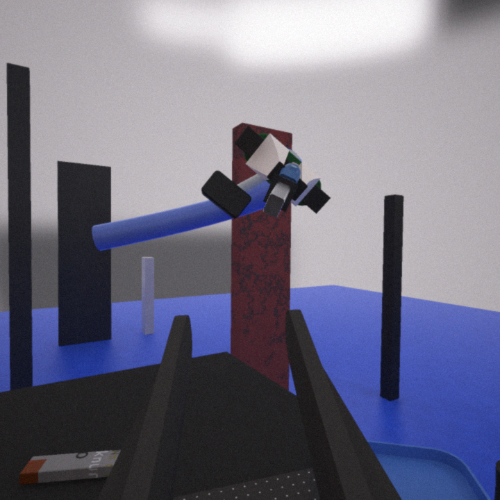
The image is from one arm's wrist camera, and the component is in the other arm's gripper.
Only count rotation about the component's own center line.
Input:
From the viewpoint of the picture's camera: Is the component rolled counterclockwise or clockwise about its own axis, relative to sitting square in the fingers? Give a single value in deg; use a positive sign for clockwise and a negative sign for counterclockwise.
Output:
-17
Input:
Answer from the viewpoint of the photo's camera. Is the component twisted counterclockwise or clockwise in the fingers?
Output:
counterclockwise
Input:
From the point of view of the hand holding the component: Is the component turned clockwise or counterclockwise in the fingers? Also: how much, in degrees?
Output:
clockwise, 17 deg
